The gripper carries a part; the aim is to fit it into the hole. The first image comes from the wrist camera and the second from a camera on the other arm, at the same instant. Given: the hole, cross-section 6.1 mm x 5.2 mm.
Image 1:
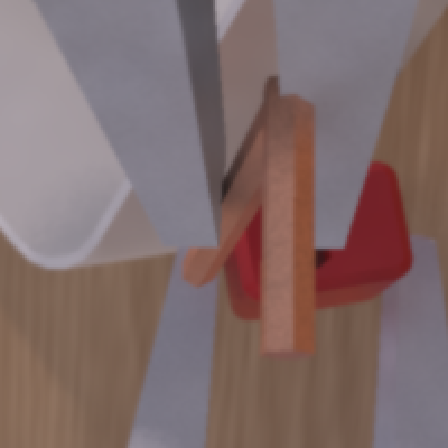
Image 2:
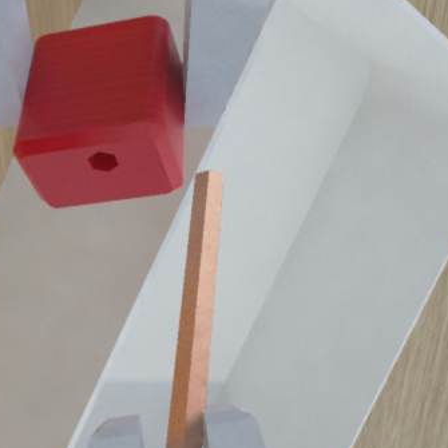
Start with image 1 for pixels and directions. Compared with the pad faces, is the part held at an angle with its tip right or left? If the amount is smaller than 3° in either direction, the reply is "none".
left
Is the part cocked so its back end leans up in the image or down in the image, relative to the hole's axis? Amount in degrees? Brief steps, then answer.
Tip at [197, 271]
50 mm back along its center line: [251, 176]
If it were straight, that would be at [213, 209]
The difference has a component of 34.7 px up in the image
At about 8.25 px/mm, that's 34.7 / 8.25 = 4.2 mm
Its back end leans asin(4.2 / 50) = 5° that way, so its tip points down in the image
So: 5° up
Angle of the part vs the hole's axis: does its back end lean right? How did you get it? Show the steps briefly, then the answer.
Tip at [197, 271]
50 mm back along its center line: [251, 176]
If it were straight, that would be at [213, 209]
The difference has a component of 38.2 px right
At about 8.43 px/mm, that's 38.2 / 8.43 = 4.5 mm
Its back end leans asin(4.5 / 50) = 5° that way, so its tip points left
So: yes
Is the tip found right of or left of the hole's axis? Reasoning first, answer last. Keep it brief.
Tip at [197, 271], hole at [314, 251]
Gap along the axis ≈ 8.4 mm
Pushed straight in, it lands at [195, 279]
Its miss has a component of 118.5 px left
Scale that way ≈ 6.04 px/mm
Offset = 118.5 / 6.04 = 19.6 mm
So: left
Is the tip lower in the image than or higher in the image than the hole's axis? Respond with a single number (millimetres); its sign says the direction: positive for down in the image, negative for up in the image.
5.1
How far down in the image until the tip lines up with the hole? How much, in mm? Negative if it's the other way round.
-5.1
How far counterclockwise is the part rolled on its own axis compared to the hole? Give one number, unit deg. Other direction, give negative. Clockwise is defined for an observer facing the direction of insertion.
-12
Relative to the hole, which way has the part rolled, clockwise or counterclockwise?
clockwise
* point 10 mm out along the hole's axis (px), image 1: [322, 241]
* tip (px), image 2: [209, 177]
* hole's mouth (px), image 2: [103, 161]
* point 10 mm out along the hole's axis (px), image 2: [98, 204]
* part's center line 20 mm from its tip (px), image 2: [199, 283]
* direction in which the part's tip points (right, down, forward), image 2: [0.12, -0.81, 0.57]
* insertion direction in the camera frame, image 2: [0.03, -0.76, 0.64]
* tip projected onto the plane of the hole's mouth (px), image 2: [209, 141]
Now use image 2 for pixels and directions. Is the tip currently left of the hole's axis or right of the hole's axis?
right
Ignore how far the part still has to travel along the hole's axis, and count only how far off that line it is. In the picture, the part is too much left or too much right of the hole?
Too much right
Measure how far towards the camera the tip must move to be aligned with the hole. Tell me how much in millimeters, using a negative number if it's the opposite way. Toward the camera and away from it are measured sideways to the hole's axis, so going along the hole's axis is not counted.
-7.0
